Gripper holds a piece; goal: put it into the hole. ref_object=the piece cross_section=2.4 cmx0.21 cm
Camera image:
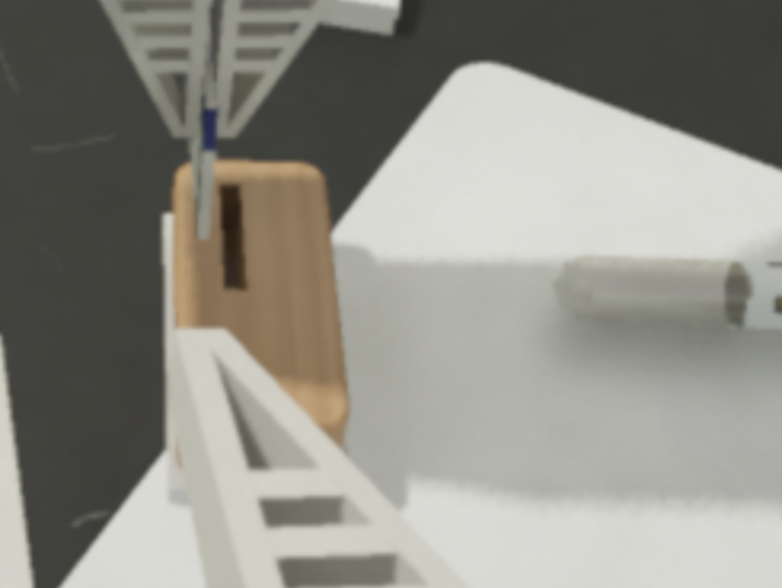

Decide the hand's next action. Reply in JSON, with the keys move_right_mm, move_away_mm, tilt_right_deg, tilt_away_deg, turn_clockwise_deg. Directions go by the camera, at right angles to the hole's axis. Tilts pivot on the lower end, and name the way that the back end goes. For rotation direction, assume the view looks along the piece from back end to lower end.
{"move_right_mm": 6.6, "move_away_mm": -2.6, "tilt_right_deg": 0, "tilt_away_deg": 0, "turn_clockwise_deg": 2}
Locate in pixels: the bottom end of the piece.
(199, 191)
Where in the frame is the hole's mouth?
(232, 235)
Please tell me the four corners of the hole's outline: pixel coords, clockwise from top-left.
(218, 183), (240, 184), (247, 290), (223, 289)
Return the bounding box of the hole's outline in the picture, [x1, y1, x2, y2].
[218, 183, 247, 290]
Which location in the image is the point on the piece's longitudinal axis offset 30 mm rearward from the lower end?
(207, 68)
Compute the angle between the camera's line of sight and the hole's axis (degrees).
42 deg
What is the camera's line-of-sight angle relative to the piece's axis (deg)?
44 deg
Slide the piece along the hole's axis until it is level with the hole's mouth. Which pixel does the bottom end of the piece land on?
(197, 221)
